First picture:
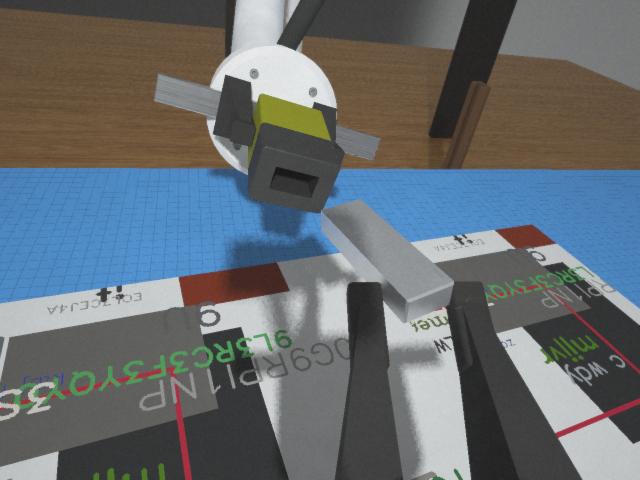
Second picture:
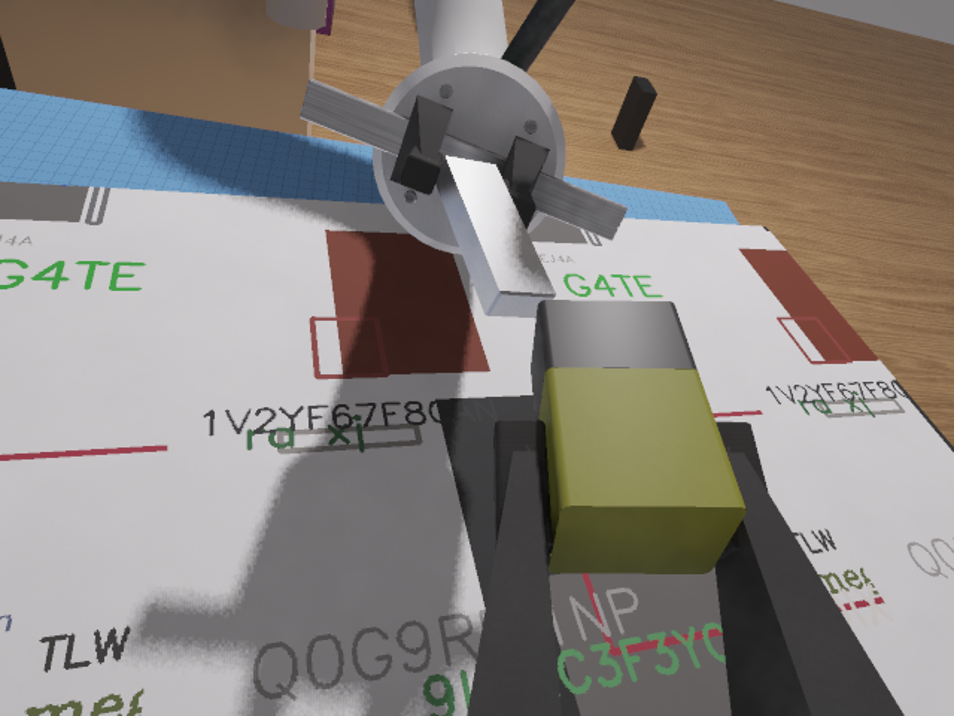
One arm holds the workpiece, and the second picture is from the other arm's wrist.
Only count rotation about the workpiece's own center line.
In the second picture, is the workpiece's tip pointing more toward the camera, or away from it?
toward

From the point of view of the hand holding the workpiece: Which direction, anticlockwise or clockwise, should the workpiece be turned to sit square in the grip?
clockwise

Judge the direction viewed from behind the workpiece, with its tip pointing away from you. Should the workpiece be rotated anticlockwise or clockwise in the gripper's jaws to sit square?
clockwise
